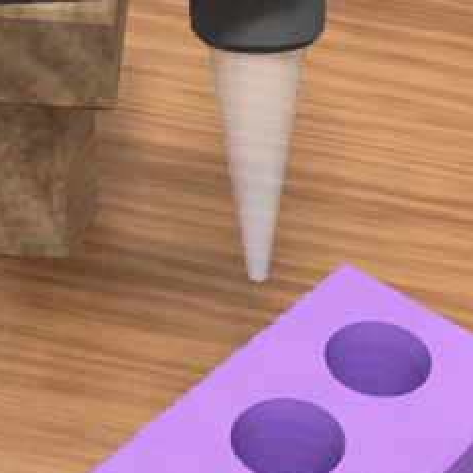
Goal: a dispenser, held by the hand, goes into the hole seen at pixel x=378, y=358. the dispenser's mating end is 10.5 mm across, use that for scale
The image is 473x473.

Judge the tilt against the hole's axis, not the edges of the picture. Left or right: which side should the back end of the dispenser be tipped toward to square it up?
Right

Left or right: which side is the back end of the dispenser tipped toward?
Left

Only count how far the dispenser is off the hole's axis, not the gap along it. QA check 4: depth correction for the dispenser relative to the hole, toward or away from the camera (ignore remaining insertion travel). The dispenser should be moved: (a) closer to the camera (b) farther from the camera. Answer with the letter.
b

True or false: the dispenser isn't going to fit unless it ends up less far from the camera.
False

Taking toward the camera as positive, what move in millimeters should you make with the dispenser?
-6.7 mm

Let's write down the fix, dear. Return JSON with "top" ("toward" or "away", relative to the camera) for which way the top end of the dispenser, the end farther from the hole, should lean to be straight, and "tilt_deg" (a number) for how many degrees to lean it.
{"top": "toward", "tilt_deg": 15}

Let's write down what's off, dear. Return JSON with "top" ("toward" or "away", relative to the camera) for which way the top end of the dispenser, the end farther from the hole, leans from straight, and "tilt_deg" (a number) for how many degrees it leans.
{"top": "away", "tilt_deg": 15}

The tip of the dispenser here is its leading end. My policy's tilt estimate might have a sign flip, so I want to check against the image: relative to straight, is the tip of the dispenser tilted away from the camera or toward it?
The tip is tilted toward the camera.

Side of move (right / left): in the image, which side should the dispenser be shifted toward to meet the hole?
Right

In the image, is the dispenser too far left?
Yes

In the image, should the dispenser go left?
No
